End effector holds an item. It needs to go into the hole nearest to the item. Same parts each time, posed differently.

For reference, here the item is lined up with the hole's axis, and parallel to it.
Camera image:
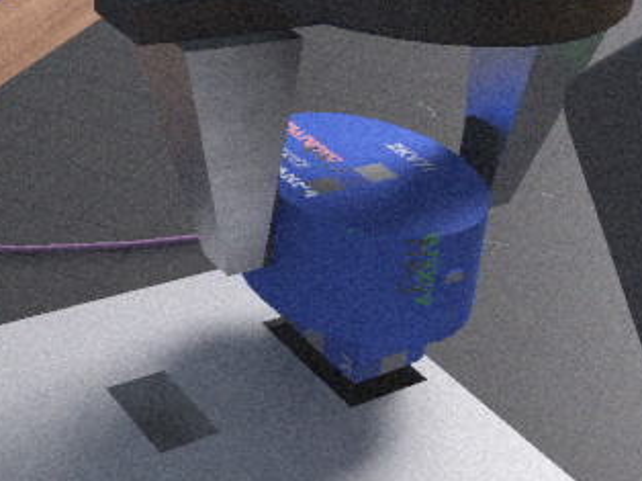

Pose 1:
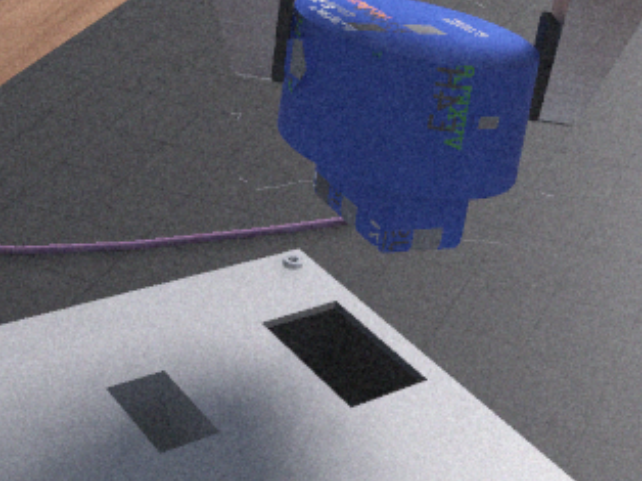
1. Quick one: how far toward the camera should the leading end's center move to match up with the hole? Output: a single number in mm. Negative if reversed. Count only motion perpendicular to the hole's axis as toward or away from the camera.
3.5
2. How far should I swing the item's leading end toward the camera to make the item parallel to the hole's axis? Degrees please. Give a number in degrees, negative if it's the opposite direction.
-7
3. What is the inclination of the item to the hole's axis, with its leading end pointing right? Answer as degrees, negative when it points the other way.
-1
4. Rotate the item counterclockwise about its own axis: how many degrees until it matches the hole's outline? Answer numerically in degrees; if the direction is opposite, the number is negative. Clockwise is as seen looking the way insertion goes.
10
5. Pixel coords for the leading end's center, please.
x=383, y=220
